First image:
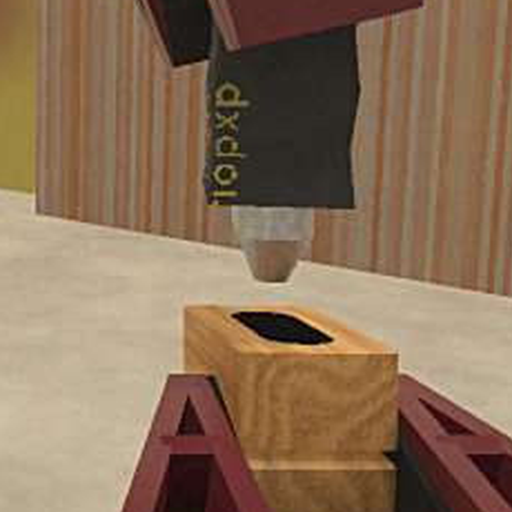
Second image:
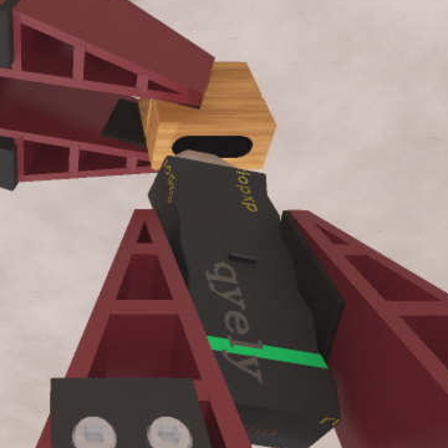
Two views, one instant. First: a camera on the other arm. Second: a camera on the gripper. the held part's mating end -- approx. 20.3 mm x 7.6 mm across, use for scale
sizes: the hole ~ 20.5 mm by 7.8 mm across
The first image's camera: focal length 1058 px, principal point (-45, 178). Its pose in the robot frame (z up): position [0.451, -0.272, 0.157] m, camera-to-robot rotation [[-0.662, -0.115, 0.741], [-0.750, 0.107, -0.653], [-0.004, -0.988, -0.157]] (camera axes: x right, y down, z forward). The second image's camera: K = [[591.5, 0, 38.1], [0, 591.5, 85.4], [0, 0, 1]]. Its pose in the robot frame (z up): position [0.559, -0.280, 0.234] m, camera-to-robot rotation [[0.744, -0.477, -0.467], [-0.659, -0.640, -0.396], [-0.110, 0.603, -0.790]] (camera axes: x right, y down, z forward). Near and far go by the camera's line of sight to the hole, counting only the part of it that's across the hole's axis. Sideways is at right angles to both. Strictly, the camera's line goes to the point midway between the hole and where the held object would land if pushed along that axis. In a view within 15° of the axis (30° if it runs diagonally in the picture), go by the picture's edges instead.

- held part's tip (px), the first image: (267, 274)
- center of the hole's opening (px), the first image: (279, 326)
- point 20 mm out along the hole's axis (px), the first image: (282, 154)
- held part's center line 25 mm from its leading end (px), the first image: (276, 47)
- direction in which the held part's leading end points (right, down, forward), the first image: [-0.01, 0.99, 0.10]
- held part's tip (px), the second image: (199, 157)
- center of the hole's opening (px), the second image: (212, 147)
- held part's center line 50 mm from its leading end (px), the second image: (244, 360)
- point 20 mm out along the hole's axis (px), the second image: (232, 208)
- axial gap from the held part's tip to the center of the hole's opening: 6.8 mm
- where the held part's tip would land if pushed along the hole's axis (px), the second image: (193, 138)
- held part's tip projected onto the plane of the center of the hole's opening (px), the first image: (266, 335)
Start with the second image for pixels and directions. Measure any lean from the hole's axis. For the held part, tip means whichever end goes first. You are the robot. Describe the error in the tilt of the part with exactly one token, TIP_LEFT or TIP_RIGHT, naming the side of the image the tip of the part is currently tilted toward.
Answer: TIP_RIGHT
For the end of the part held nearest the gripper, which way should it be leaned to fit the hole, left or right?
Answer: right
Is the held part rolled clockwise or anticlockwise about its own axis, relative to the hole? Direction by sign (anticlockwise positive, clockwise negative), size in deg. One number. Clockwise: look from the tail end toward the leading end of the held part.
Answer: -11.4
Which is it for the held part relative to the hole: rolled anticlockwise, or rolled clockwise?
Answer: clockwise
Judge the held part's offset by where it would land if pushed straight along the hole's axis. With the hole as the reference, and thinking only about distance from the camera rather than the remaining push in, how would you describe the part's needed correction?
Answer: Further from the camera
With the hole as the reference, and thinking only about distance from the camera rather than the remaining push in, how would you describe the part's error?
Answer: Closer to the camera than the target
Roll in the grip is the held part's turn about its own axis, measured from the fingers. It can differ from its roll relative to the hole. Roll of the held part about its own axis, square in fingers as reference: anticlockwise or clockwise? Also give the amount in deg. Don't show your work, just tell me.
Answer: clockwise, 11.2°
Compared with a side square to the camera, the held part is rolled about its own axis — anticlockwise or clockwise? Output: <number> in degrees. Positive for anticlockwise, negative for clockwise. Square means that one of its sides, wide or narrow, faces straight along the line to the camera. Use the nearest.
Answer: -29.6
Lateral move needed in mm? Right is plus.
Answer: 3.7 mm
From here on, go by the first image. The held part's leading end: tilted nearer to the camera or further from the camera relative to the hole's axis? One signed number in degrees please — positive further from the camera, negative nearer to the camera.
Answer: 3.1
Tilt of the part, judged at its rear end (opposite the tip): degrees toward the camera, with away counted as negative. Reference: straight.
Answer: 3.1°
